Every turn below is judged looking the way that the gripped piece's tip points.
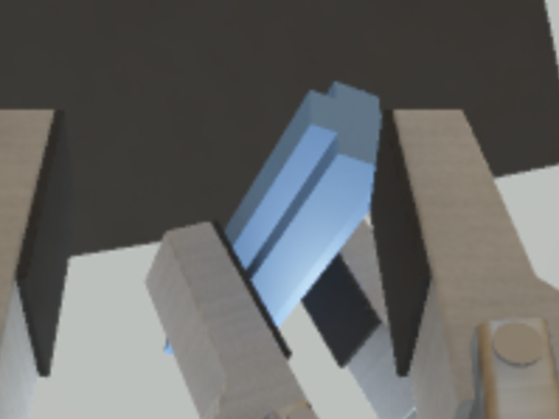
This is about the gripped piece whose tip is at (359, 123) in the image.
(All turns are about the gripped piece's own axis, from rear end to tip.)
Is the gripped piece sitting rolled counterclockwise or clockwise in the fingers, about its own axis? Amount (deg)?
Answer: counterclockwise, 31.9°
